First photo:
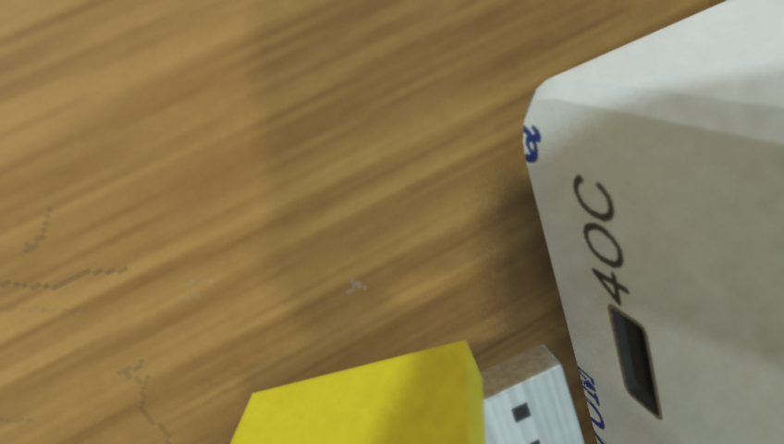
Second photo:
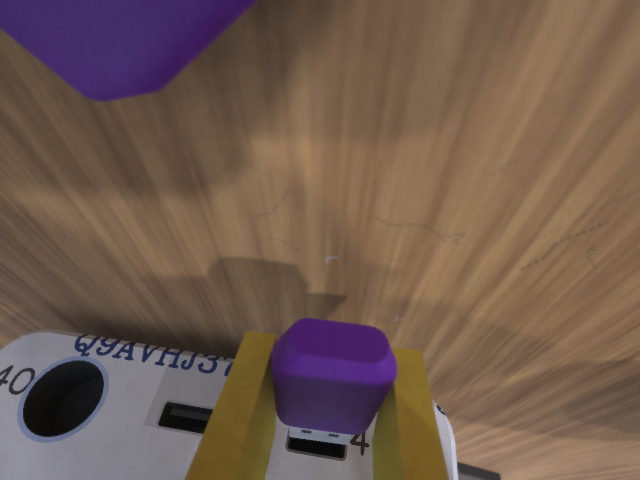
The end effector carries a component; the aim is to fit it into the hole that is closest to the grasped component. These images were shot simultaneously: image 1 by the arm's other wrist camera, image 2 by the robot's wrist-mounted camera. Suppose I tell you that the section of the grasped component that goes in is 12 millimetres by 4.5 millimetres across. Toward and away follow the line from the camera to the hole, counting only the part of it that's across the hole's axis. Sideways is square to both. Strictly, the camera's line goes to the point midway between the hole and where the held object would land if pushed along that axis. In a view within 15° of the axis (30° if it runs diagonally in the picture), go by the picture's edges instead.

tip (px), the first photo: [564, 395]
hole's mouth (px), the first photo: [635, 362]
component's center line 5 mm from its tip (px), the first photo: [523, 414]
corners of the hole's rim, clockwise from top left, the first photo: [610, 306], [643, 328], [660, 417], [628, 390]
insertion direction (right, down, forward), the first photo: [0.89, -0.42, 0.17]
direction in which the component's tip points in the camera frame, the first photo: [0.91, -0.39, 0.09]
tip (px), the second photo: [319, 429]
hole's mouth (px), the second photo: [317, 440]
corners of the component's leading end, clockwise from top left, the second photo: [292, 413], [348, 421], [347, 445], [289, 437]
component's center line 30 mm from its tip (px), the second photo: [332, 370]
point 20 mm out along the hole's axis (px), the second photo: [322, 421]
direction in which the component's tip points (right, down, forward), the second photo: [-0.06, 0.67, 0.74]
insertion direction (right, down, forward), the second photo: [-0.05, 0.62, 0.79]
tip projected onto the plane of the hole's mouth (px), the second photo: [317, 437]
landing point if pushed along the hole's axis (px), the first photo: [630, 358]
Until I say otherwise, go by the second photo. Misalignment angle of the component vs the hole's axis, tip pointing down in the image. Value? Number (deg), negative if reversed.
4.5
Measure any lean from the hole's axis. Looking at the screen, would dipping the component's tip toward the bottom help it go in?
No
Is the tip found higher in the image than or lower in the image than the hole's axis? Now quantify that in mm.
higher, 0.7 mm
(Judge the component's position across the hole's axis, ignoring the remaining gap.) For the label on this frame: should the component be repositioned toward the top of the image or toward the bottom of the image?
Bottom
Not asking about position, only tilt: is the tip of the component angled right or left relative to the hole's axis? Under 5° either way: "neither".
neither
